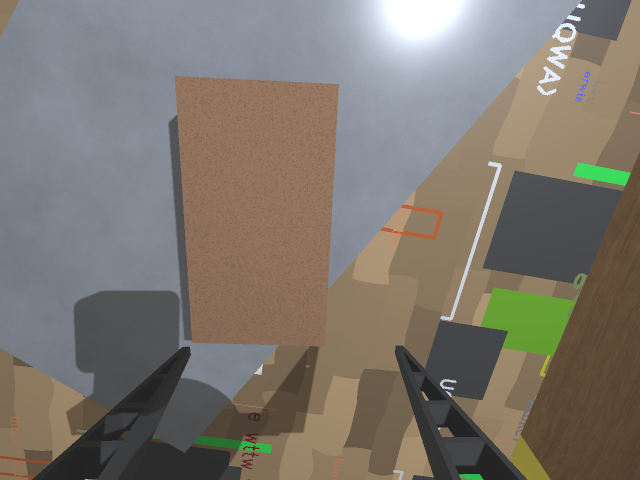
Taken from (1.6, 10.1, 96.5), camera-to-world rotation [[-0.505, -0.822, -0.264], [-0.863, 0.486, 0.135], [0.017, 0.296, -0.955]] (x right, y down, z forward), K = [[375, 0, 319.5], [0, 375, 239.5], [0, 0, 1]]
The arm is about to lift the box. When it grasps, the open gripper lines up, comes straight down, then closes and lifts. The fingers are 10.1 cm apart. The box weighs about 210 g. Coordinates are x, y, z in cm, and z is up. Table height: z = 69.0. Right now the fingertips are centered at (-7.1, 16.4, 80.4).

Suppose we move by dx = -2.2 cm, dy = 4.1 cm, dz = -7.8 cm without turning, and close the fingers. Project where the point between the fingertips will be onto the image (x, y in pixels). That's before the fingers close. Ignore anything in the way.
(266, 336)

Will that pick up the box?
No

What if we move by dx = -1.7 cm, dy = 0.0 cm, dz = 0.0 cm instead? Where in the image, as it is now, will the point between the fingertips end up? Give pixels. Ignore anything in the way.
(310, 374)

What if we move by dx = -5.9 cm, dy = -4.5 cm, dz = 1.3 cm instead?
(434, 415)

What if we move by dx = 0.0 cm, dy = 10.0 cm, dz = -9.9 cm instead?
(190, 334)

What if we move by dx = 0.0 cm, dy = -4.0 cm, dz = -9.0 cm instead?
(348, 251)

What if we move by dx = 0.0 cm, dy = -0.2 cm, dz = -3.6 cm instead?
(299, 312)

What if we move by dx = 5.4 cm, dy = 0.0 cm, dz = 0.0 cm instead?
(230, 261)
